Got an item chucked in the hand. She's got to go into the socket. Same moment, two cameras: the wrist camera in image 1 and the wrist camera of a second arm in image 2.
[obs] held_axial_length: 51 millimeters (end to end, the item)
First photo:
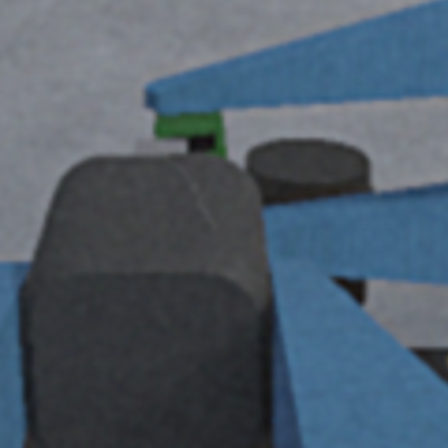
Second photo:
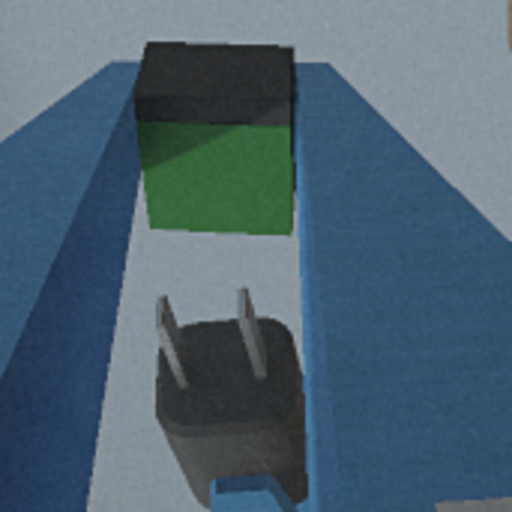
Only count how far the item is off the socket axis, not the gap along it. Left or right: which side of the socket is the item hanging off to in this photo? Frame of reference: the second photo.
left
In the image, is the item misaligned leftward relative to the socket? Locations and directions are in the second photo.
Yes
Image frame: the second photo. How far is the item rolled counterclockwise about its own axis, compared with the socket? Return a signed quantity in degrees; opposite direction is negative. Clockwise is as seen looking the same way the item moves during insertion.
-6
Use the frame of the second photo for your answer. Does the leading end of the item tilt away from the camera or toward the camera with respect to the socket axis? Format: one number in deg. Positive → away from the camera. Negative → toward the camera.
-1
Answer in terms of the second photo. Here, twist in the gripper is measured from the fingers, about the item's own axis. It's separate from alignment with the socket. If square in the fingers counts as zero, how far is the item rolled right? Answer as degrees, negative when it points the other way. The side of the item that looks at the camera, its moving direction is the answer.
0
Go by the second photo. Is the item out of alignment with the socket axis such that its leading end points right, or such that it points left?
left
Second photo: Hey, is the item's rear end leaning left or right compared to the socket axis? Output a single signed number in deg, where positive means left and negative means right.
-8
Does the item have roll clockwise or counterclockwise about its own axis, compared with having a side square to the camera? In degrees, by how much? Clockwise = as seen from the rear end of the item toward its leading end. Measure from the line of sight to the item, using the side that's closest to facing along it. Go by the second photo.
16° counterclockwise
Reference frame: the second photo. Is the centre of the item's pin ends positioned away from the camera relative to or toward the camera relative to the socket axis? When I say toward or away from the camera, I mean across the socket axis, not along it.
away
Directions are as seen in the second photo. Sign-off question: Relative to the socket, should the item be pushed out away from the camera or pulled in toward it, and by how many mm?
In toward the camera, 4.9 mm
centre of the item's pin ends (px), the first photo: [162, 192]
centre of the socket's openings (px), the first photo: [195, 186]
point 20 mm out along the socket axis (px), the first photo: [197, 216]
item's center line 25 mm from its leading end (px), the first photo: [155, 267]
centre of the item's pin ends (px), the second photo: [201, 306]
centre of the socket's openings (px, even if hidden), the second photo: [224, 206]
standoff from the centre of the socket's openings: 27.8 mm
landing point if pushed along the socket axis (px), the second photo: [188, 182]
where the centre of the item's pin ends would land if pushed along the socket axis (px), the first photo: [164, 154]
